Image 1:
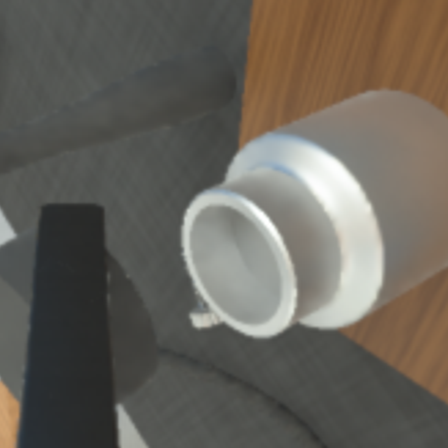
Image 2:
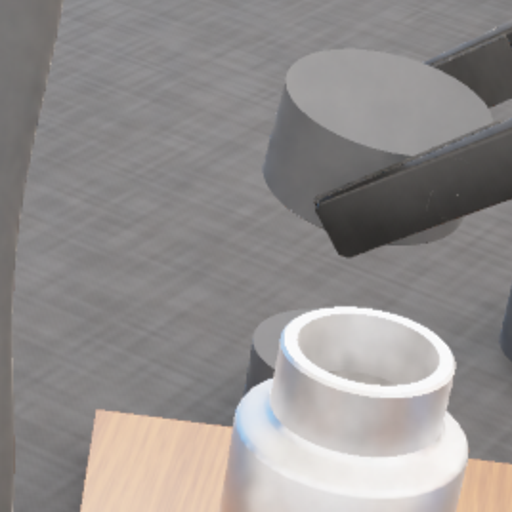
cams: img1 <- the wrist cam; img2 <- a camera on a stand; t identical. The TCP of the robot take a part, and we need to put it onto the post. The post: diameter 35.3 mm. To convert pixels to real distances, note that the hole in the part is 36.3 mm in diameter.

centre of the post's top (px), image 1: (233, 265)
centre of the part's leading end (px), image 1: (92, 303)
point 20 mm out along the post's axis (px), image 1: (163, 301)
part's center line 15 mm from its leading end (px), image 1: (35, 341)
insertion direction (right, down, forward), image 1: [0.82, -0.39, 0.42]
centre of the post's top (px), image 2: (368, 348)
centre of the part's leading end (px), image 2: (363, 189)
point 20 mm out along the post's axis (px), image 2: (386, 260)
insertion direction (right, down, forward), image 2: [-0.10, 0.83, 0.54]
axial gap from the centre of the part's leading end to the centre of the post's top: 33.5 mm
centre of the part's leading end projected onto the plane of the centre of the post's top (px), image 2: (334, 339)
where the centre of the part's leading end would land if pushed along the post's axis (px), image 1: (212, 245)
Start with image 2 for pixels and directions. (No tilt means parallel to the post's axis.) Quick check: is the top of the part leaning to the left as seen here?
No.
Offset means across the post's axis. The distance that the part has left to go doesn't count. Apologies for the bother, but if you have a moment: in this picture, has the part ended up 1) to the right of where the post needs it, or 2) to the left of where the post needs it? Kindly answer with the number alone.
2
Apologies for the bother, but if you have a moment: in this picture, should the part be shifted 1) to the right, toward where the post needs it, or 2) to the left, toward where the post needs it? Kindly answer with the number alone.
1
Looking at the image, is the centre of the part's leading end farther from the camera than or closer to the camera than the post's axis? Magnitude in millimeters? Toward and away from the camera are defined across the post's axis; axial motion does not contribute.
farther, 1.1 mm
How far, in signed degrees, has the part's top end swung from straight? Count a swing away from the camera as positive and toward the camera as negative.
-4°
